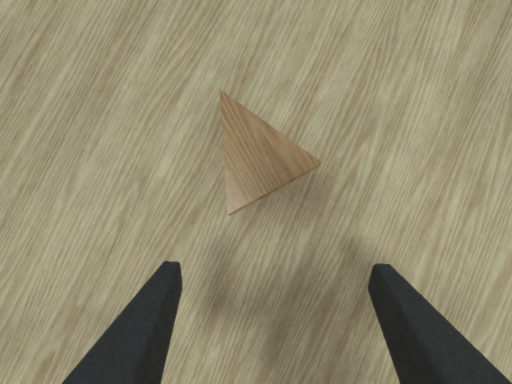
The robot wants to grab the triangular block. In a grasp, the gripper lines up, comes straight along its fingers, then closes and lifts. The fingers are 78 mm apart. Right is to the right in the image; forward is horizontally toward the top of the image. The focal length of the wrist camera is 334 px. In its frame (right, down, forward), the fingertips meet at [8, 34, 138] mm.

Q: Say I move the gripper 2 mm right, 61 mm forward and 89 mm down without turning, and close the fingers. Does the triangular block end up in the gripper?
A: Yes.

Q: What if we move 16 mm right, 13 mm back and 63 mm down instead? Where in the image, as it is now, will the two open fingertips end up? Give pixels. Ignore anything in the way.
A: [230, 283] and [361, 284]

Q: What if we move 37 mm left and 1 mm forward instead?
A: [90, 270] and [280, 272]

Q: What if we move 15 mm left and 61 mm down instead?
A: [177, 260] and [309, 262]

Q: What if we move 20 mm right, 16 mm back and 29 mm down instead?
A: [232, 299] and [389, 301]
